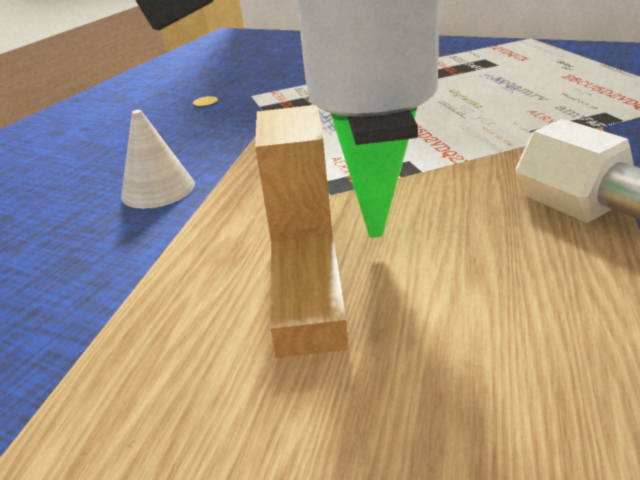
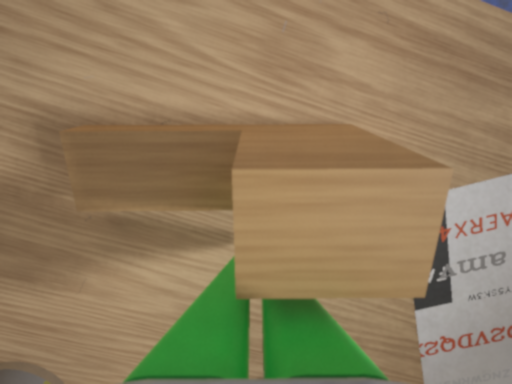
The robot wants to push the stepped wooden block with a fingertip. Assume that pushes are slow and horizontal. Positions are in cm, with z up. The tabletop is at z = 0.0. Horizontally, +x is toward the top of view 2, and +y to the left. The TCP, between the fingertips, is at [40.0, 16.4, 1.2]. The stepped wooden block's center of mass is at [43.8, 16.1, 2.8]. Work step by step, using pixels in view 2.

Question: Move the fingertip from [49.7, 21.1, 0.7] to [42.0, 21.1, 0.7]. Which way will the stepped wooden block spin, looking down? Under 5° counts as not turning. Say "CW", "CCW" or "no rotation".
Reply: Center of mass: [263, 180]
Path: [121, 2] to [148, 206]
Looking along the push, its line passes 4.9 cm right of the center of mass.
Pushing on the right turns it counterclockwise.
Answer: CCW
